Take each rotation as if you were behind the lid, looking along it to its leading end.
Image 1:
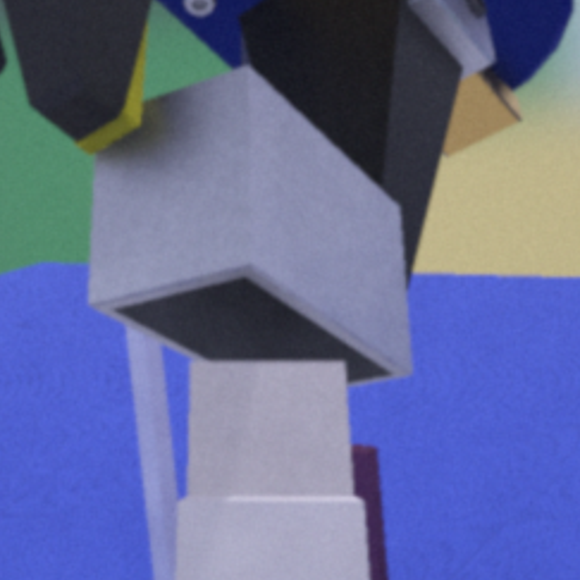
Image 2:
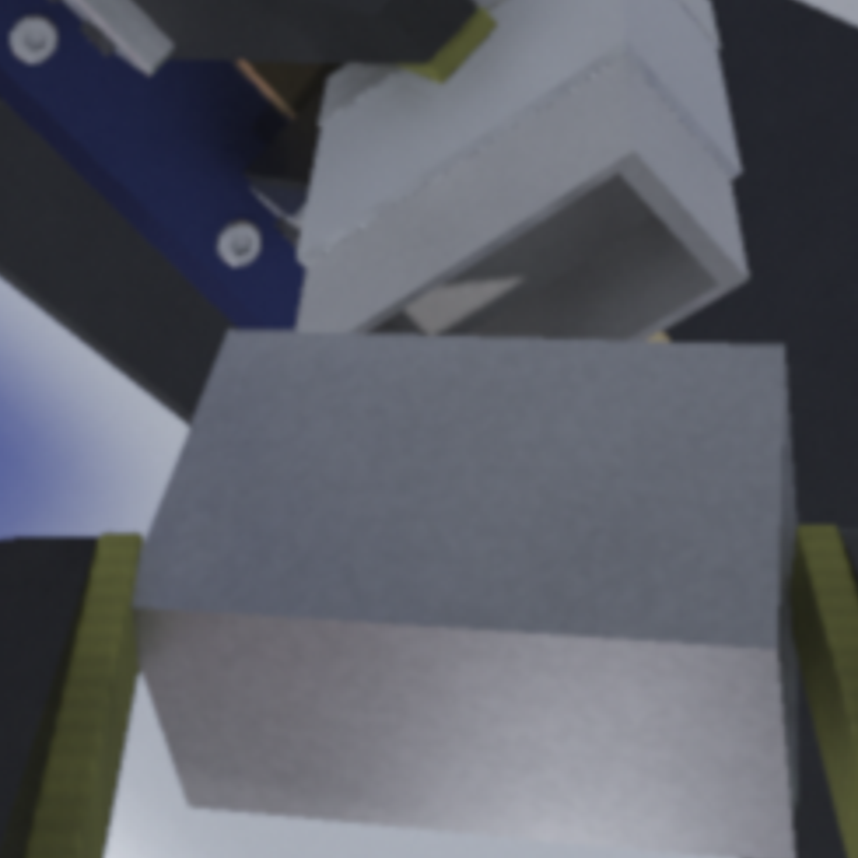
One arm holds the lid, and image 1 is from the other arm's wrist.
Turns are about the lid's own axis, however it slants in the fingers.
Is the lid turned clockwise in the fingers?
no
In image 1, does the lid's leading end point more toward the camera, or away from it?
toward
